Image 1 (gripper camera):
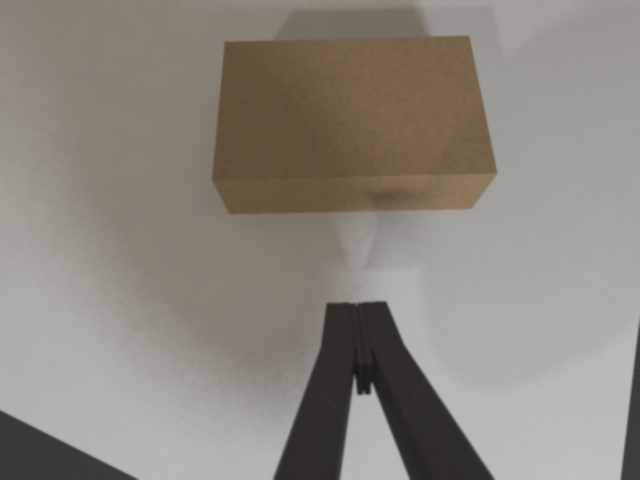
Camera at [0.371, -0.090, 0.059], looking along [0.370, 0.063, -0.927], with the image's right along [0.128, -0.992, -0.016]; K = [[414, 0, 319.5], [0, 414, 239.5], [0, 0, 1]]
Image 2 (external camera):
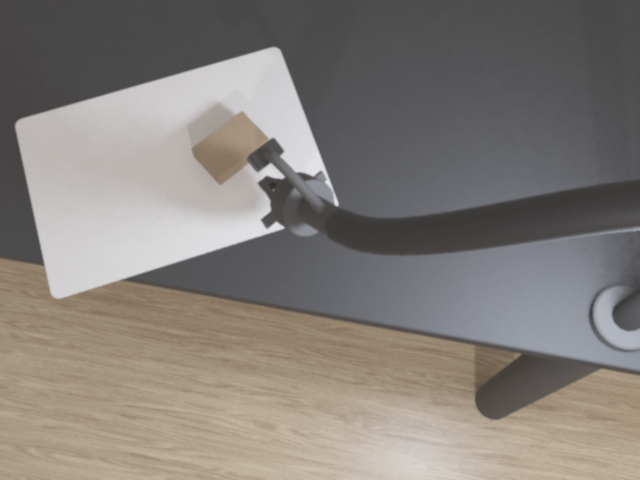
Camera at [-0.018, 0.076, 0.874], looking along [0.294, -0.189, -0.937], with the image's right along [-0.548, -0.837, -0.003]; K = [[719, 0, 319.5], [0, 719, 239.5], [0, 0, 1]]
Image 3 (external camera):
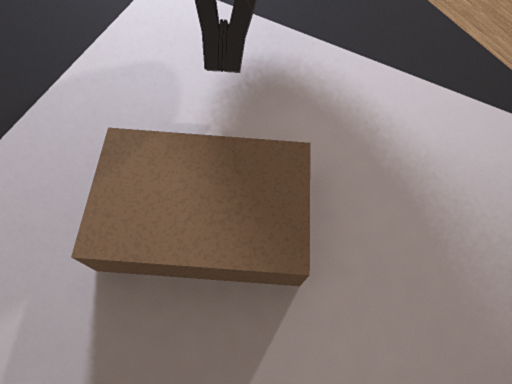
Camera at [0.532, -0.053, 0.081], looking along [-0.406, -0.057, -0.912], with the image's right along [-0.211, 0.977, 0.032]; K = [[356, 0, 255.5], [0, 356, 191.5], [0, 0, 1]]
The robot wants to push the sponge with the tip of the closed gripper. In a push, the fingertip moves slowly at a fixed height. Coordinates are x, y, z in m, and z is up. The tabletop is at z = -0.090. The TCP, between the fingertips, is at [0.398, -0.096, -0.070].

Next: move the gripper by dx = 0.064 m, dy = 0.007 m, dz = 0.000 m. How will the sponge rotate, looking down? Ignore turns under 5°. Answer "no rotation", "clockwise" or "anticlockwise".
no rotation

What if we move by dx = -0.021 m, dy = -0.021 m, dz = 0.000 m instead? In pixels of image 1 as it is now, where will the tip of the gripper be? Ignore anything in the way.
[421, 397]

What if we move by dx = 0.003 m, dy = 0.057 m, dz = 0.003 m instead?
[178, 284]

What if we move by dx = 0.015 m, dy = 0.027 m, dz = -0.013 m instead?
[284, 272]

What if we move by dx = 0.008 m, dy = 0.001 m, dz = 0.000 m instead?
[356, 292]

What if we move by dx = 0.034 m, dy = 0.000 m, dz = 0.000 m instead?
[365, 220]

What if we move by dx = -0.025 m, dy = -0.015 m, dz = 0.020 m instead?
[414, 409]
